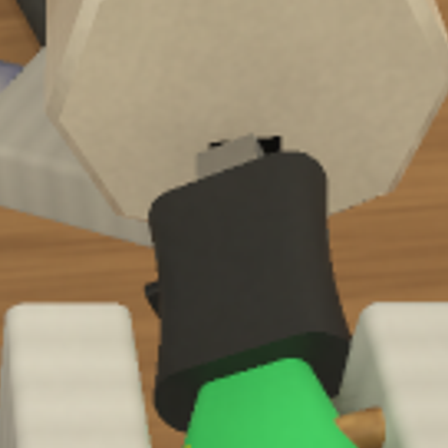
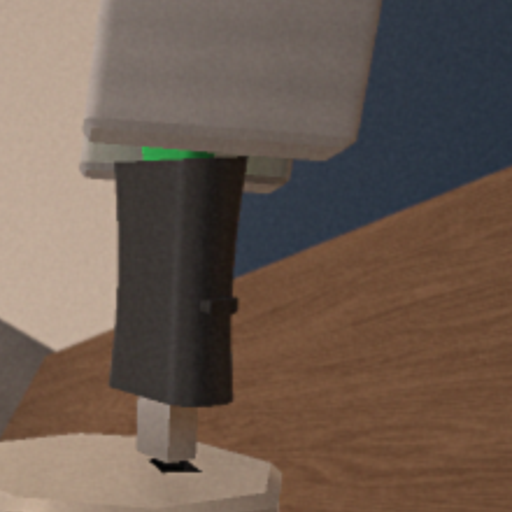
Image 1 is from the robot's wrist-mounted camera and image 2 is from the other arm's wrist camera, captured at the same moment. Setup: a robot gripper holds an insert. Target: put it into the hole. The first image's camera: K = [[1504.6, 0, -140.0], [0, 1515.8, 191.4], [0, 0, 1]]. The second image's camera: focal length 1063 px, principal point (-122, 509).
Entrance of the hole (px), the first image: (245, 157)
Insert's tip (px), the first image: (231, 156)
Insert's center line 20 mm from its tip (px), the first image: (253, 368)
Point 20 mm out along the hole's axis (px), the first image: (280, 372)
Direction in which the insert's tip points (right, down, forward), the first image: [0.13, -0.60, 0.79]
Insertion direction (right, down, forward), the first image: [0.10, -0.62, 0.78]
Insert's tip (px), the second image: (165, 455)
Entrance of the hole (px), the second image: (174, 465)
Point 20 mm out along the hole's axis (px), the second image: (191, 194)
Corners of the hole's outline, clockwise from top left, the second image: (146, 459), (185, 458), (203, 472), (162, 473)
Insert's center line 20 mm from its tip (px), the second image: (177, 179)
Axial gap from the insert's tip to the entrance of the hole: 1.0 mm
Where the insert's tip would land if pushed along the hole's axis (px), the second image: (164, 468)
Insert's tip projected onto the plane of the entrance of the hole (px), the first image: (230, 147)
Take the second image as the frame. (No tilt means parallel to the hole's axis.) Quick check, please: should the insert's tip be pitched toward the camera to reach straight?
Yes
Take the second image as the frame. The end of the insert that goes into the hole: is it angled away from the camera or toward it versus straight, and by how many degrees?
Away from the camera, 1.9°
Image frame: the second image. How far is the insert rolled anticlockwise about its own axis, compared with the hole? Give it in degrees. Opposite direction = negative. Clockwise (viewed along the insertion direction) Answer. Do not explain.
+19.7
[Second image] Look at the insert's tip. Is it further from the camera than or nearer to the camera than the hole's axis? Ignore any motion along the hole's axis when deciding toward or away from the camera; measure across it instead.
Nearer
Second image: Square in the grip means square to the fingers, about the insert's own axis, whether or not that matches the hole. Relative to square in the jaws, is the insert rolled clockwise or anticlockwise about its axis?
Anticlockwise
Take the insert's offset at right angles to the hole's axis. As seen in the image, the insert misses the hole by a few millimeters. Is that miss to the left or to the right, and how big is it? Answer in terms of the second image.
To the left, 0.7 mm
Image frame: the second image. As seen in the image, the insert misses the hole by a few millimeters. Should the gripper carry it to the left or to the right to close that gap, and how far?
To the right, 0.7 mm
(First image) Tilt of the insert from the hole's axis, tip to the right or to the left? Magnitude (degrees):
Right, 1.4°
